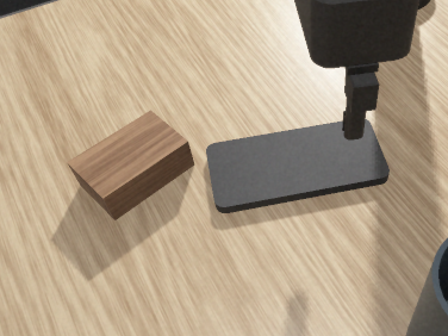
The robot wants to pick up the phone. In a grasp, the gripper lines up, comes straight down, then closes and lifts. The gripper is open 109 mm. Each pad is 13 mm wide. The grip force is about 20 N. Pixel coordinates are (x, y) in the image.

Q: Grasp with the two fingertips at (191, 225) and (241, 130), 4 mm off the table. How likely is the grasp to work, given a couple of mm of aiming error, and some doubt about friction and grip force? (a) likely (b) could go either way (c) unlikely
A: c
